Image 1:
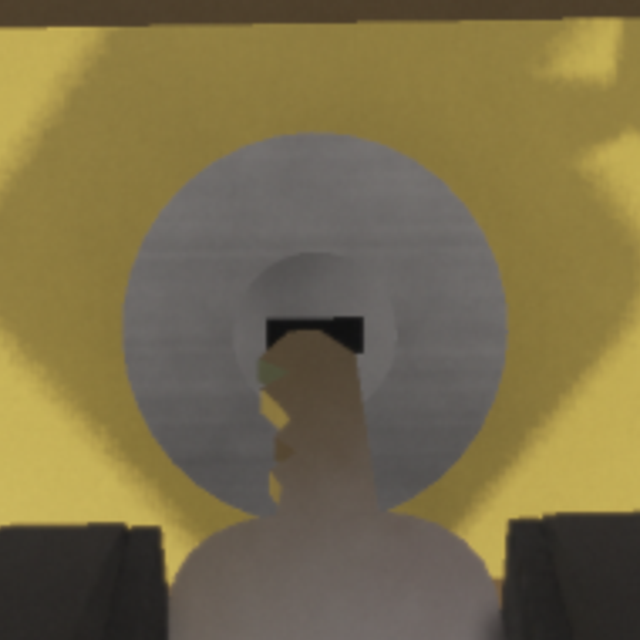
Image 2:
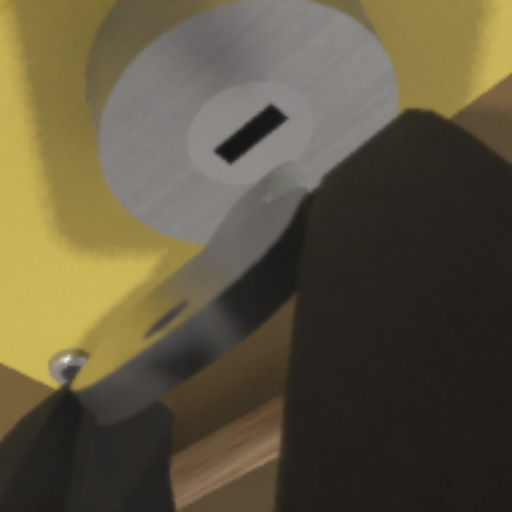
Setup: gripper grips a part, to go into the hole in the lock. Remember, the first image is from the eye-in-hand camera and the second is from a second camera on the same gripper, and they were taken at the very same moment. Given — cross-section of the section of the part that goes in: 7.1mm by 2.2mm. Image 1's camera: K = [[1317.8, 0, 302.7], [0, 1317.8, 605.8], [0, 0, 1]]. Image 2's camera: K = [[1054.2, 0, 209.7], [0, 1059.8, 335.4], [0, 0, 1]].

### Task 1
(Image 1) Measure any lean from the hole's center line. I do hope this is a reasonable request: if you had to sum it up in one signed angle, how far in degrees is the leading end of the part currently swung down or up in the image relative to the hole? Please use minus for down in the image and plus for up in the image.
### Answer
+35°

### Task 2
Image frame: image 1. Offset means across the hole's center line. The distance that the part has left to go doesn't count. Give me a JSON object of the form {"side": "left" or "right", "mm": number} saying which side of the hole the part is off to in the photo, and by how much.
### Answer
{"side": "left", "mm": 1.0}

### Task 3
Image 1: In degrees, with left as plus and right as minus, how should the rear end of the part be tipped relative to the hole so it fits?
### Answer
+3°
